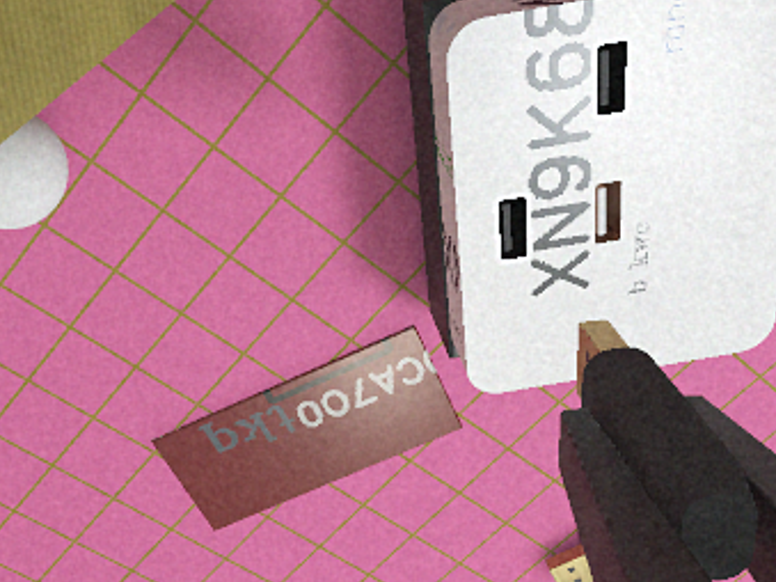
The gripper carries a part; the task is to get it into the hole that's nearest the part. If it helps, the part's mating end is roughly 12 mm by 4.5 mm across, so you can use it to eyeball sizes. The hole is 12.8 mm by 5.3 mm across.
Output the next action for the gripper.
Swing the part's back end 5° to the right and 8° toward the bottom of the picture, pivoting on its leading end. Turn it 3° anticlockwise, as seen from its back end. Move the part 1.0 mm toward the top of the picture. Then guide it straight in.
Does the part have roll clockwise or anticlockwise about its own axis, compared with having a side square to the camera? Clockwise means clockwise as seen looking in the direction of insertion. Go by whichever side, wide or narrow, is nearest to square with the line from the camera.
Clockwise
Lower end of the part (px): [591, 356]
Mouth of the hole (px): [513, 229]
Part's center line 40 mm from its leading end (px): [694, 504]
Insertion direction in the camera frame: [-0.08, -0.51, 0.86]
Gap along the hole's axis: 44.3 mm
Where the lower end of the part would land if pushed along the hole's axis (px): [511, 233]
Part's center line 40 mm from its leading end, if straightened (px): [713, 541]
